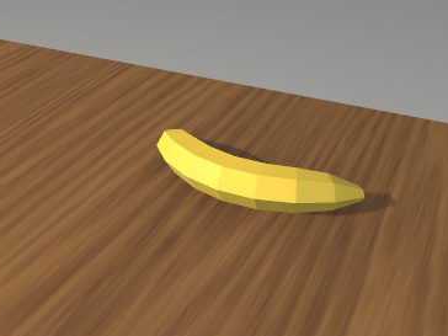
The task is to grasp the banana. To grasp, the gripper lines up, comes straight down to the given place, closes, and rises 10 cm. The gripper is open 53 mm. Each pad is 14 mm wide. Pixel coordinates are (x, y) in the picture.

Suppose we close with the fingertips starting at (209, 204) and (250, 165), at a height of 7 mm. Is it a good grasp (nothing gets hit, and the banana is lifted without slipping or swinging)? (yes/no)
yes
